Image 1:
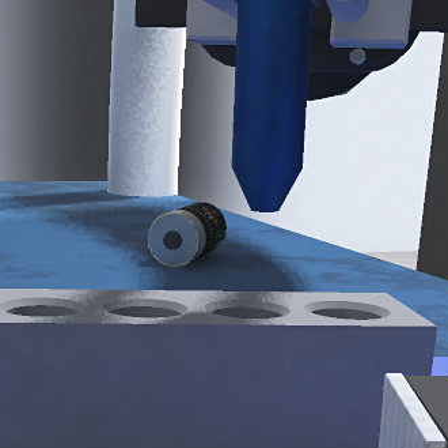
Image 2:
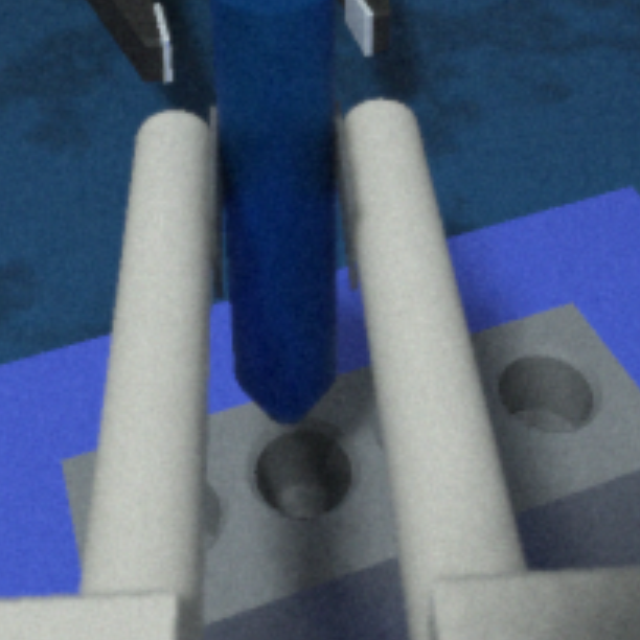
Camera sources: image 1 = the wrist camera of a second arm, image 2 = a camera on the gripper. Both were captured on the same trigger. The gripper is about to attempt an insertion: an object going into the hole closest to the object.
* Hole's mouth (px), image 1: [247, 308]
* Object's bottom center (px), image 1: [264, 210]
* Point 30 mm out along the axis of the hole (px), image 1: [255, 170]
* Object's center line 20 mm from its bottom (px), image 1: [269, 116]
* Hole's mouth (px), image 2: [302, 466]
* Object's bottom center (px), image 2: [287, 408]
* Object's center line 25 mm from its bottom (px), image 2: [282, 286]
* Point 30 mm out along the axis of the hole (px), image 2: [295, 334]
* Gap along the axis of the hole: 21 mm
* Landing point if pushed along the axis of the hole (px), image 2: [293, 499]
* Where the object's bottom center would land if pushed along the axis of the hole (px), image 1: [258, 304]
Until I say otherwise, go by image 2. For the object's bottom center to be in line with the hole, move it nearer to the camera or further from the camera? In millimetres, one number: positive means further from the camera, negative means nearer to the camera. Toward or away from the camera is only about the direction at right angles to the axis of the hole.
+6
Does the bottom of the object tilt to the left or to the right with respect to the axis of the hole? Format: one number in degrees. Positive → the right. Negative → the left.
-1
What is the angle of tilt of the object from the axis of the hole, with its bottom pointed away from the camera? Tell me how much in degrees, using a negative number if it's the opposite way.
0
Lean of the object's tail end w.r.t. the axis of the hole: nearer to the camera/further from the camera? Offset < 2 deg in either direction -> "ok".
ok
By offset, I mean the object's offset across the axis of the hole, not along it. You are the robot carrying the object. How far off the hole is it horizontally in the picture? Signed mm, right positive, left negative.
-2 mm
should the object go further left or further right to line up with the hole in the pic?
further right
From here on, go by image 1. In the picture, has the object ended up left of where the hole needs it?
No
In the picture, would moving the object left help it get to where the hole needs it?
Yes
